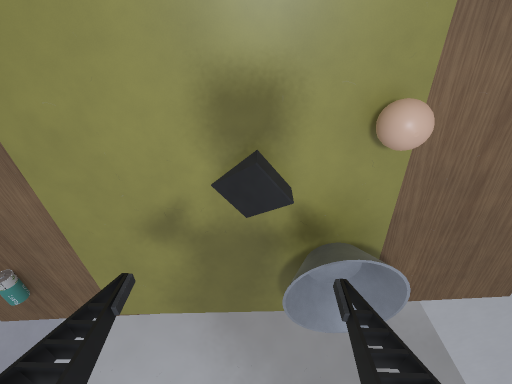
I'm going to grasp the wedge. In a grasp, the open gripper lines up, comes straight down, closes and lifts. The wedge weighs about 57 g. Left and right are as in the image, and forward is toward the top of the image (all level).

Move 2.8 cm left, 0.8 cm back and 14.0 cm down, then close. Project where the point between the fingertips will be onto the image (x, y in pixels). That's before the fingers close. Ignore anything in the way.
(218, 159)

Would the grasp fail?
Yes
